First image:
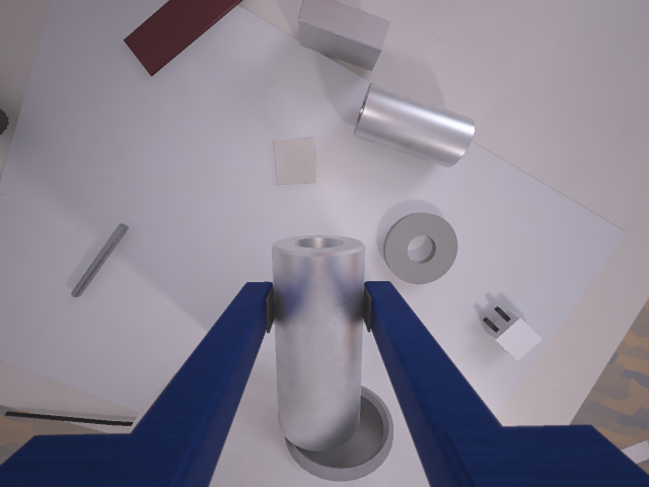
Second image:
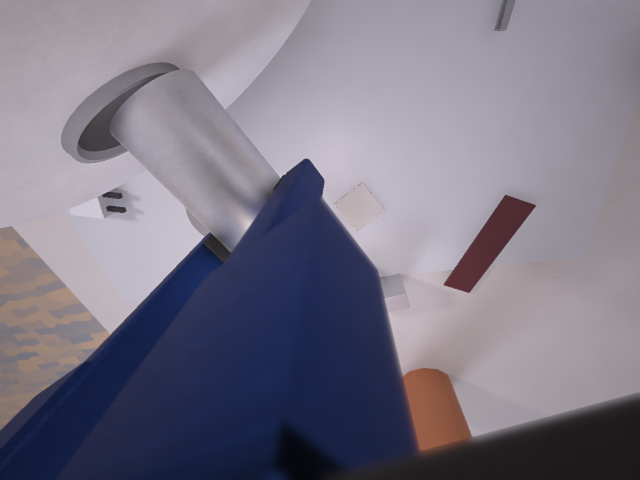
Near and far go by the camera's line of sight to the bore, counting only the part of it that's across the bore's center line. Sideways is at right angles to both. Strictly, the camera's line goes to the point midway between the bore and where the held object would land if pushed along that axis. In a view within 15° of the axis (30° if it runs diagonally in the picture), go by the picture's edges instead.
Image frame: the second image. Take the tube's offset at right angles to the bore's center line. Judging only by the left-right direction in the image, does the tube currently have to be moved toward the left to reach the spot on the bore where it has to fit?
Yes
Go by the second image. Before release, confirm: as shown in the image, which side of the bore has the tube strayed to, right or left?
Right
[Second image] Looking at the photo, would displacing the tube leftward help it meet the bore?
Yes
